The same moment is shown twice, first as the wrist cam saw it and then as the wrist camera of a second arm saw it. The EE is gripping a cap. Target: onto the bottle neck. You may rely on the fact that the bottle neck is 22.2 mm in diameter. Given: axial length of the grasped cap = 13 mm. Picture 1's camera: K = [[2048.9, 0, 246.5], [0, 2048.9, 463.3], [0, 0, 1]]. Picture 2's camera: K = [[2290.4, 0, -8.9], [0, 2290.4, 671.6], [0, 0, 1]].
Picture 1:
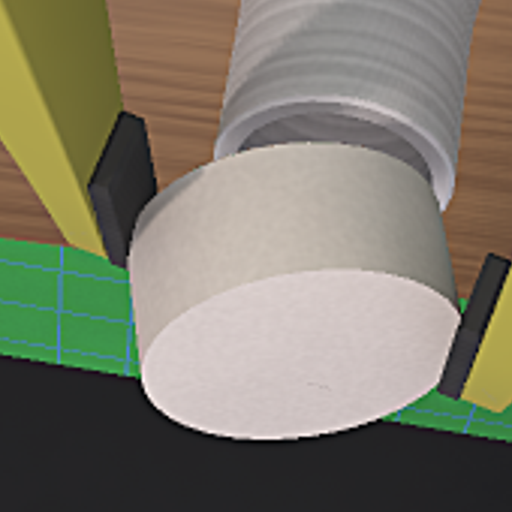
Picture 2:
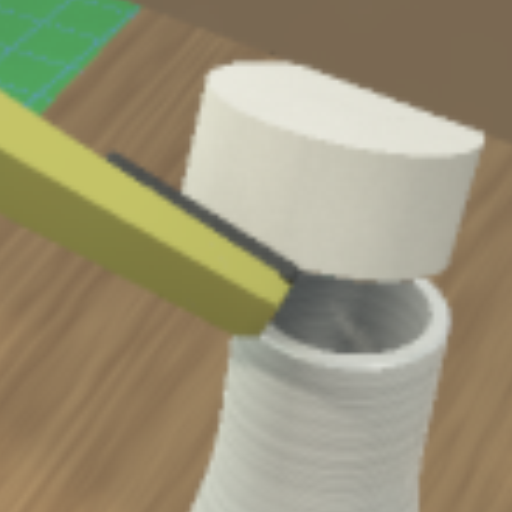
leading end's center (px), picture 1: (283, 235)
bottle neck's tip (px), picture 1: (332, 177)
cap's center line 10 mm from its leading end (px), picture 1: (299, 332)
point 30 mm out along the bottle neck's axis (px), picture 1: (290, 461)
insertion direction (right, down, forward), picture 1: [0.14, -0.86, 0.48]
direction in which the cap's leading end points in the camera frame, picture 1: [-0.12, -0.88, 0.46]
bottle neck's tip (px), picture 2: (344, 303)
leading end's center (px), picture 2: (314, 230)
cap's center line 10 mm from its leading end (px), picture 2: (338, 134)
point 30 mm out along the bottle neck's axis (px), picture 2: (390, 39)
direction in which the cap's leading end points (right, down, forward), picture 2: [-0.17, 0.85, 0.49]
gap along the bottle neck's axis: 9.7 mm
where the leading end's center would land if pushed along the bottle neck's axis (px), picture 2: (301, 310)
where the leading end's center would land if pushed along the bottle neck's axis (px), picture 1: (297, 148)
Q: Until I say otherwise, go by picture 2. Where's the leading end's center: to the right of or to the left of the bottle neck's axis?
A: left
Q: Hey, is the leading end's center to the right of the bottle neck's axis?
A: no
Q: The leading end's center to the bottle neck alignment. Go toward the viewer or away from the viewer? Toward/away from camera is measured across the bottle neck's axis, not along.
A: away
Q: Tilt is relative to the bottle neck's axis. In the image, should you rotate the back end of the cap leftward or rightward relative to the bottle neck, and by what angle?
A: Leftward, 5°
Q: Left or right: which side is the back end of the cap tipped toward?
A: Right
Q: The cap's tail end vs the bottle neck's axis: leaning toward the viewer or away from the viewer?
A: away
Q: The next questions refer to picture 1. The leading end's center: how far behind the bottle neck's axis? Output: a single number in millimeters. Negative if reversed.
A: -3.4
